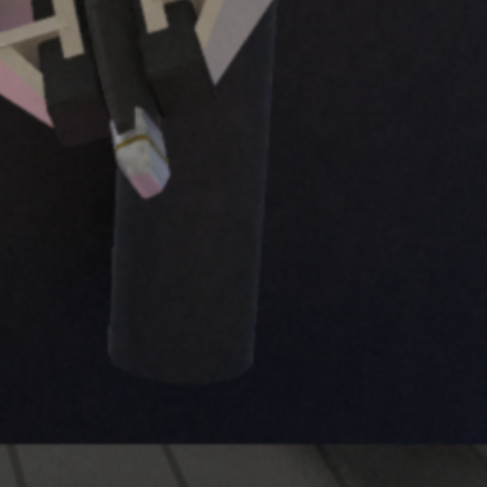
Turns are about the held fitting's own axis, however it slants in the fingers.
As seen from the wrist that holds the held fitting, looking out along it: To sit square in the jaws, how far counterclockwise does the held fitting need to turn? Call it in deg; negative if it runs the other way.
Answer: +12
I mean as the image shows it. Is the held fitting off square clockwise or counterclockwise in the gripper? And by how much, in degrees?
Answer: 12° counterclockwise
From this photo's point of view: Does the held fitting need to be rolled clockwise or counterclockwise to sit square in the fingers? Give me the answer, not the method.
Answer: Clockwise
